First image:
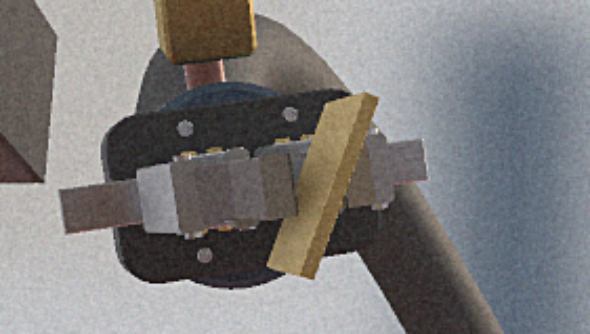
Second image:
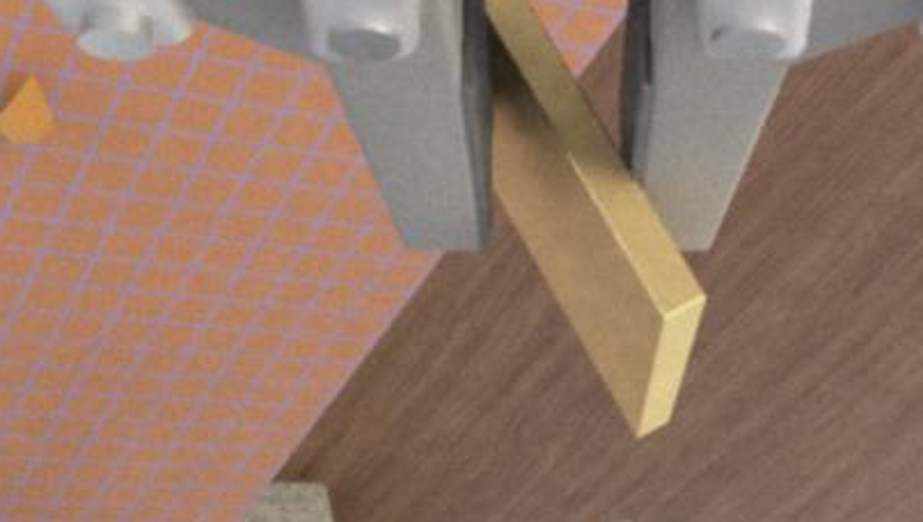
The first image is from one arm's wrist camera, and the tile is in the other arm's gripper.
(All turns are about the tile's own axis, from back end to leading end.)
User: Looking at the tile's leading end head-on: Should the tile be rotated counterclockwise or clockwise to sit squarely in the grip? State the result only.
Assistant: Counterclockwise
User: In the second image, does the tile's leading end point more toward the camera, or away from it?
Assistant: Away
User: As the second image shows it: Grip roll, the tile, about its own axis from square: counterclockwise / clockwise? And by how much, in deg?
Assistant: Counterclockwise, 29°
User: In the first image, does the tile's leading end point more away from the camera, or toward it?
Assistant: Toward
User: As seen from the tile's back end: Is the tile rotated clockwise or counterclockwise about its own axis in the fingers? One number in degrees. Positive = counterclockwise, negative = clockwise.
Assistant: +29
